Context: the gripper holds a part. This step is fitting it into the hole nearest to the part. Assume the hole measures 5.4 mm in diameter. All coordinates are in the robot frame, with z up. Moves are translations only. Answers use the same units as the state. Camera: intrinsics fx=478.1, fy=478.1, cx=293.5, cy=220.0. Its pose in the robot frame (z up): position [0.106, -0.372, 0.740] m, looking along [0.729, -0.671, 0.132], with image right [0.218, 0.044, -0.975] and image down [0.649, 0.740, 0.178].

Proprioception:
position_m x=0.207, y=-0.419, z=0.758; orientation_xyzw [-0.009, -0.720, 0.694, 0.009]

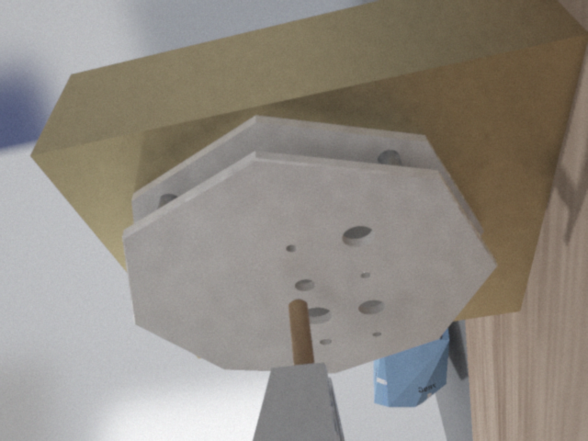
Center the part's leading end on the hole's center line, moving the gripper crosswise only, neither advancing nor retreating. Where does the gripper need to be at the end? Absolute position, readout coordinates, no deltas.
x=0.207, y=-0.419, z=0.756

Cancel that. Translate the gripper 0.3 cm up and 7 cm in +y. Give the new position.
x=0.207, y=-0.349, z=0.761
